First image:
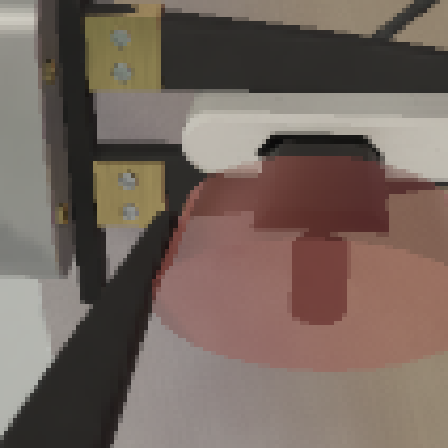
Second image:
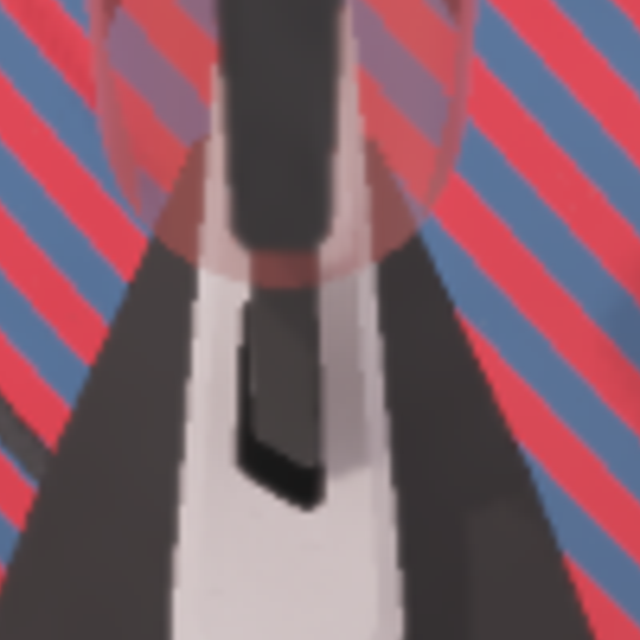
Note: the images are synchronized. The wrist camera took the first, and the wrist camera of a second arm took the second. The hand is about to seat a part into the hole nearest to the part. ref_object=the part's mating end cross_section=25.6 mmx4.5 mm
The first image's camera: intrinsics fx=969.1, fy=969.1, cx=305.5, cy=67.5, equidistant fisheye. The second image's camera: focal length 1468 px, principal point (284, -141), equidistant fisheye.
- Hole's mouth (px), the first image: (319, 147)
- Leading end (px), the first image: (323, 152)
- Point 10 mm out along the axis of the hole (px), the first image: (319, 168)
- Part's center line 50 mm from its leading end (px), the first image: (319, 280)
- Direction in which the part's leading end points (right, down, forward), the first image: [0.03, -0.34, 0.94]
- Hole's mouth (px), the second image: (279, 381)
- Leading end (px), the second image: (283, 357)
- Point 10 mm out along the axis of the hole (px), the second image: (278, 280)
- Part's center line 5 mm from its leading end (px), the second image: (283, 306)
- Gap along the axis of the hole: 1.9 mm
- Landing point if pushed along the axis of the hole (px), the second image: (283, 375)
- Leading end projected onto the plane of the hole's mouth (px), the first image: (323, 149)
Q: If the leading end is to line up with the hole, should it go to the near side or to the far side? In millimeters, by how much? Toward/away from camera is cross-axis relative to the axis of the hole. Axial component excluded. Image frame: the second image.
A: Near side, 0.8 mm
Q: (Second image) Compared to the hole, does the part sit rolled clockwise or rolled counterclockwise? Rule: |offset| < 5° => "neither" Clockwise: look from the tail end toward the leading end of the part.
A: neither
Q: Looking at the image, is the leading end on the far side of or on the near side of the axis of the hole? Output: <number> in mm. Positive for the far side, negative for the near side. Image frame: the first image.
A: 0.3
